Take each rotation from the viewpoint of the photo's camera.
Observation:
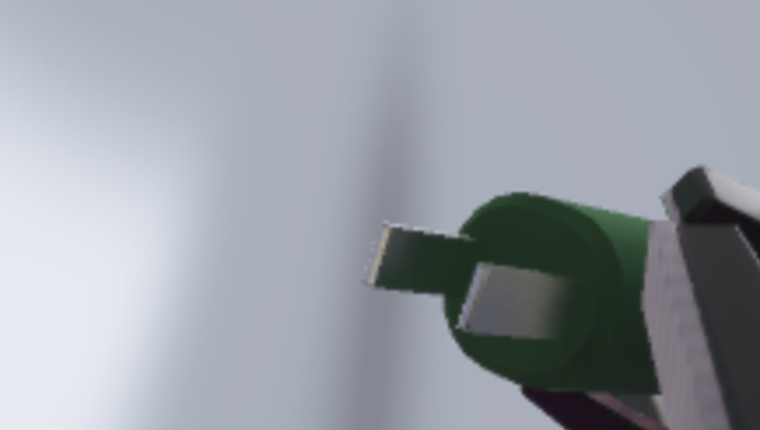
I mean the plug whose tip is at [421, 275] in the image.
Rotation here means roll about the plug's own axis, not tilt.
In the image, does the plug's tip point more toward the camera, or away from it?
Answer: toward

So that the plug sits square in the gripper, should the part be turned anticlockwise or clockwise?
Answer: clockwise
